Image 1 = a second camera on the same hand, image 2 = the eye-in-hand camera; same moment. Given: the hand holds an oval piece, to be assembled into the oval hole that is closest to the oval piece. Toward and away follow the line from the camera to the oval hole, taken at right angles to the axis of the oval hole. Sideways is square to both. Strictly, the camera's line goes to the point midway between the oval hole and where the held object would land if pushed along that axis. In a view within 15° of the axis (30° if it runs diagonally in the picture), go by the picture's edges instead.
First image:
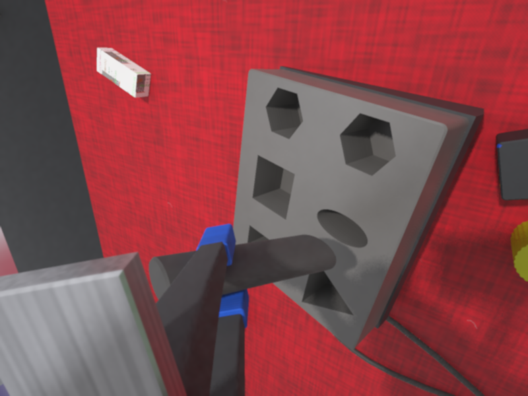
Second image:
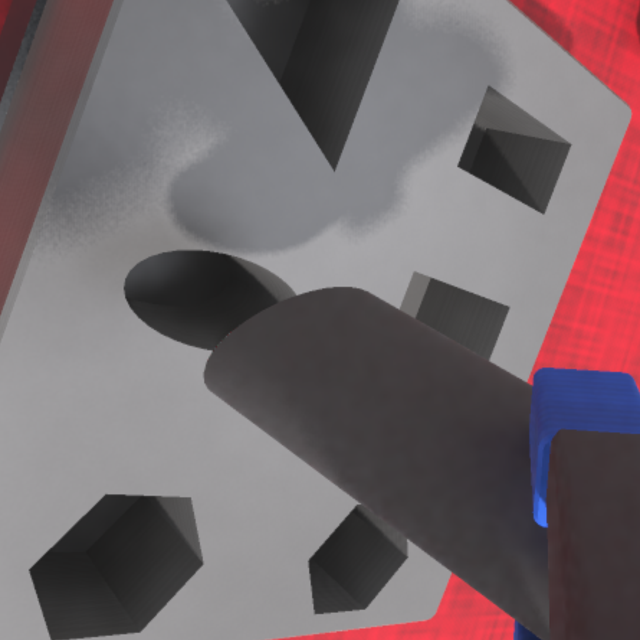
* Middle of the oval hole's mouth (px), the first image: (340, 227)
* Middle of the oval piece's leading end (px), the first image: (314, 251)
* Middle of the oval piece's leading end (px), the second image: (297, 338)
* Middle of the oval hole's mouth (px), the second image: (222, 303)
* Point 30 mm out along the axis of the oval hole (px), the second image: (299, 351)
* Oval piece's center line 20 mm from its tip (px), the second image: (381, 392)
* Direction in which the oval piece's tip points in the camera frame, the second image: [-0.79, -0.43, 0.45]
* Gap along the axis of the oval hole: 32.5 mm
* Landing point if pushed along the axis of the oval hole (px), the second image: (212, 287)
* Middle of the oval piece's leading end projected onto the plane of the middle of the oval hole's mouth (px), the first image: (343, 233)

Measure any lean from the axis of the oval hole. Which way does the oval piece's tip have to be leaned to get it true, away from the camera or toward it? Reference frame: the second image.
Away

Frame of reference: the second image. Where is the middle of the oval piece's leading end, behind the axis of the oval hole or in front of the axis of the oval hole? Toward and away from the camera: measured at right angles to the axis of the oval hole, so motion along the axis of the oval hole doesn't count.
In front

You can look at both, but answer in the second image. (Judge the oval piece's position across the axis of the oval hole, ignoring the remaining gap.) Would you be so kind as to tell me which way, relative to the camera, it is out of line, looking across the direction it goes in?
Toward the camera

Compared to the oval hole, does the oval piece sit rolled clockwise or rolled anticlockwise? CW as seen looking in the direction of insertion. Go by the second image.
Anticlockwise

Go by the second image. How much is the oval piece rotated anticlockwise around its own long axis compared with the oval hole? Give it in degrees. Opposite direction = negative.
21.9

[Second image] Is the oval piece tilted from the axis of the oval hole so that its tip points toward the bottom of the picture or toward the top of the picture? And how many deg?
1.4° up

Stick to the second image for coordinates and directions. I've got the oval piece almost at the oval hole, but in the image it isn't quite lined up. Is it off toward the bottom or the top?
top

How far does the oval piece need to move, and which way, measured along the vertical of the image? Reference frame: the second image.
1.8 mm toward the bottom
